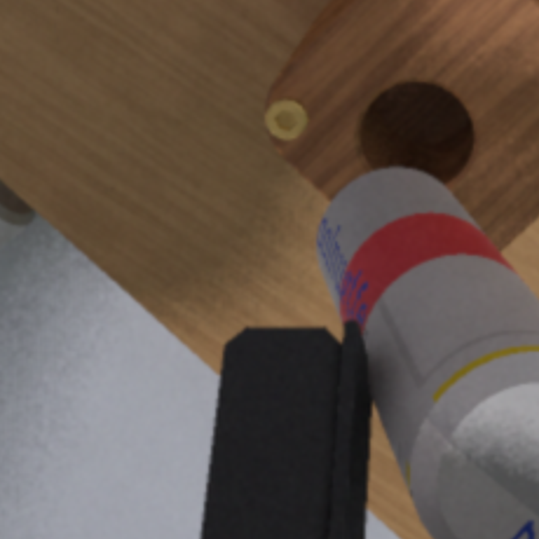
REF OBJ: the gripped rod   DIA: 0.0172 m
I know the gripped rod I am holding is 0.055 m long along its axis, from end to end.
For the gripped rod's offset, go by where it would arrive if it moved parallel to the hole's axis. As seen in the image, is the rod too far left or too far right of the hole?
Too far left
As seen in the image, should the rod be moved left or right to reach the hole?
Right
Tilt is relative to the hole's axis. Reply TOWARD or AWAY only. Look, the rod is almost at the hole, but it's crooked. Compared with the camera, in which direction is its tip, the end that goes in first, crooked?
AWAY
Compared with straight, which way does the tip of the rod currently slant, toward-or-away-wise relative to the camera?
Away from the camera
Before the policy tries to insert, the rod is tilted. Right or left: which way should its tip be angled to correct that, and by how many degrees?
Right, 15 degrees
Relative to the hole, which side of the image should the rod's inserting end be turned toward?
Right
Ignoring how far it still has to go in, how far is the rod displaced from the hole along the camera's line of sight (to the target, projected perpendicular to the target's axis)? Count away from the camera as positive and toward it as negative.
-3.1 mm
